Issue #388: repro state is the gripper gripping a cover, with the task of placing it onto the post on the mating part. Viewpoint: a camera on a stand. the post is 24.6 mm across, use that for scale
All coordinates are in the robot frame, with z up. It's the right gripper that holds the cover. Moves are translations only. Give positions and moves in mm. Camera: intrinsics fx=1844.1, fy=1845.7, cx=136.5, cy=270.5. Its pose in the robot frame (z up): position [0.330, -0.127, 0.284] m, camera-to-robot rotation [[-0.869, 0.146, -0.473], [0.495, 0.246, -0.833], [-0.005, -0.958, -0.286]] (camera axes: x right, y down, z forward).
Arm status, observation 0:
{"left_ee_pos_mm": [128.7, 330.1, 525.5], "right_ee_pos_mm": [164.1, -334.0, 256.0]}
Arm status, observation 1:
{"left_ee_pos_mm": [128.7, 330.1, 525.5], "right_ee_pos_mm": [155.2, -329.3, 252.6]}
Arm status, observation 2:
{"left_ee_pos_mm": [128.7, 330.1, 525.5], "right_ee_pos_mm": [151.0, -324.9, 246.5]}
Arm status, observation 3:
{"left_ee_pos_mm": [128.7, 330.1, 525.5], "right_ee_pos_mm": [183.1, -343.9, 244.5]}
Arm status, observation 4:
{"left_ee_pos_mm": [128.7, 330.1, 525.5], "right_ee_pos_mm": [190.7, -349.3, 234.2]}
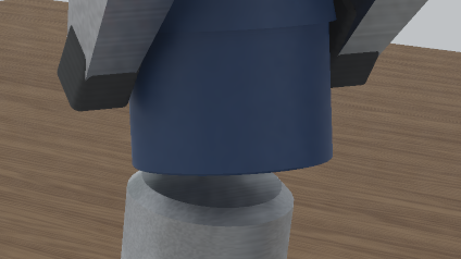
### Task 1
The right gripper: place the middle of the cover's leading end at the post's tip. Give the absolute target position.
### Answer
[190.2, -355.6, 230.2]
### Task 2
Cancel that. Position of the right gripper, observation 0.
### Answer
[164.1, -334.0, 256.0]
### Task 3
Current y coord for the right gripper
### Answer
-349.3
